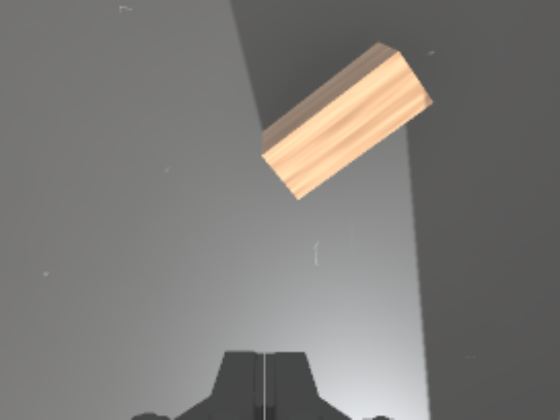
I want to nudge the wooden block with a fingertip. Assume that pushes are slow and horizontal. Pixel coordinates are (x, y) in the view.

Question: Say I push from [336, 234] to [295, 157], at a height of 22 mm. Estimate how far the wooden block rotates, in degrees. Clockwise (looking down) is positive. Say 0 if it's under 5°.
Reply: 35

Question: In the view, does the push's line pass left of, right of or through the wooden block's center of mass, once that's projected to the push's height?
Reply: Left of it

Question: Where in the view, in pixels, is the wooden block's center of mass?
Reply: [339, 118]

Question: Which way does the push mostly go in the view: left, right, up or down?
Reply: up
